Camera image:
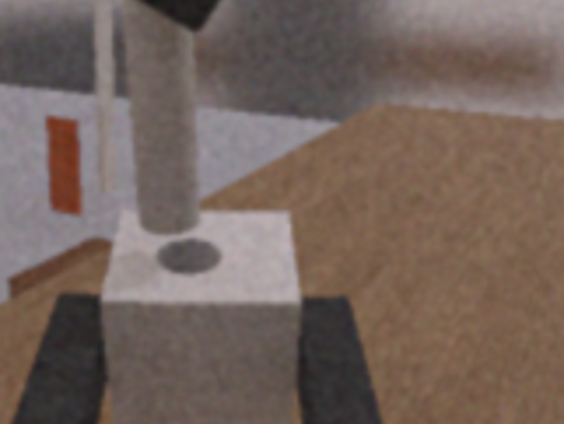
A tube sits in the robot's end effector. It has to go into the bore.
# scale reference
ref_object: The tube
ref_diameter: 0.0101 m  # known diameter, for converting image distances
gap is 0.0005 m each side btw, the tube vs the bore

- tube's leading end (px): [169, 220]
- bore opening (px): [188, 256]
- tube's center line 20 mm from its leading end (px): [162, 105]
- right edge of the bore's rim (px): [221, 255]
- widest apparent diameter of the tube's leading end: 62 px
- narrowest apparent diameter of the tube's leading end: 29 px
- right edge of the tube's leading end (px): [200, 218]
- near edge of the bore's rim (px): [189, 274]
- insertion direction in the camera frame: [-0.01, 0.94, 0.34]
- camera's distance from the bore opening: 13.3 cm
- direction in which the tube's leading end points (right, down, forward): [0.02, 0.95, 0.31]
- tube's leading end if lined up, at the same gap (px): [188, 219]
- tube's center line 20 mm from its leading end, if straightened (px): [166, 107]
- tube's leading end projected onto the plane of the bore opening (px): [170, 256]
